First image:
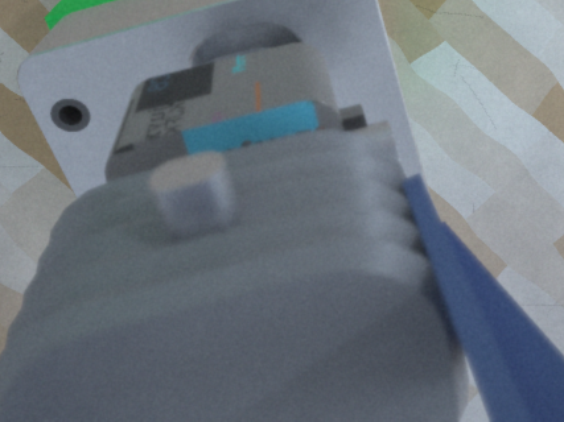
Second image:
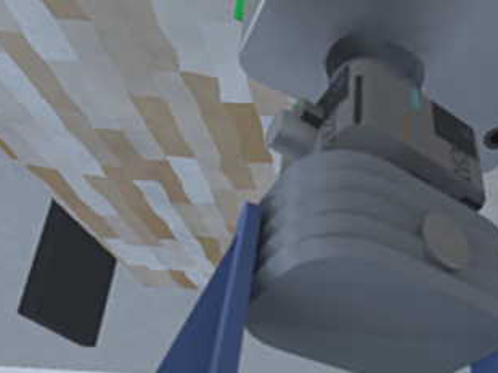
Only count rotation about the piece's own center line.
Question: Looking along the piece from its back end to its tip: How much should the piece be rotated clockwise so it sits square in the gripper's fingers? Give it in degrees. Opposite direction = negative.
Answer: -11
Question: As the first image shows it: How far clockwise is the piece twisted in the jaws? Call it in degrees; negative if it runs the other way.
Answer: 11
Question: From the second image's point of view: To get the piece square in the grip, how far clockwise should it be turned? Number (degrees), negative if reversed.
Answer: -11
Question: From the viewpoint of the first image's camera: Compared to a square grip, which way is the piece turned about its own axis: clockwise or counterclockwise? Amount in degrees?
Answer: clockwise, 11 degrees
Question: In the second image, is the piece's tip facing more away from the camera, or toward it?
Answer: away
